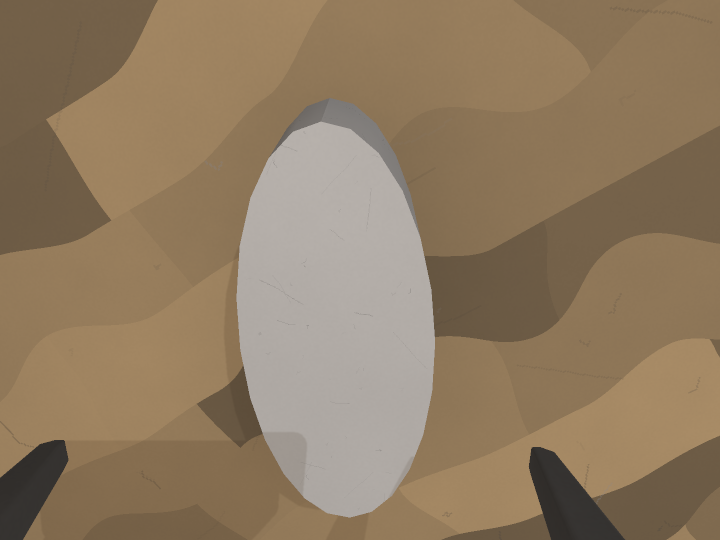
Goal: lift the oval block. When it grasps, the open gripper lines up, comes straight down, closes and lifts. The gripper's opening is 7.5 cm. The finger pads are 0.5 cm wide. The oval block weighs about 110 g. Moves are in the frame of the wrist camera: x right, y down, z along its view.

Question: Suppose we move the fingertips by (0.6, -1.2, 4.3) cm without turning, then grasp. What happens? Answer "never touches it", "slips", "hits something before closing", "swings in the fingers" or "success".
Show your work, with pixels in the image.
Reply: Open fingertips: (180, 345) and (508, 350)
Their height above the table: 3.6 cm
Way in: clear.
Between the pads: nothing. They close 0.2 cm short of it.
Answer: never touches it

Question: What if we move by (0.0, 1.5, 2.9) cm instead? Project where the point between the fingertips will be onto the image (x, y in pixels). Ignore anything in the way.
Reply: (311, 486)

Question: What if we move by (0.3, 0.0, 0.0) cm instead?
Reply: (317, 454)

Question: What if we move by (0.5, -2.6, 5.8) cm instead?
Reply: (338, 285)

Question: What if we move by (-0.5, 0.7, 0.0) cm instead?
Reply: (267, 494)

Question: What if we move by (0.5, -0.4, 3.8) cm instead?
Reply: (337, 388)

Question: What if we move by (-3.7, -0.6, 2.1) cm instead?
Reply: (117, 394)

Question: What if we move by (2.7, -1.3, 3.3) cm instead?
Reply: (439, 347)
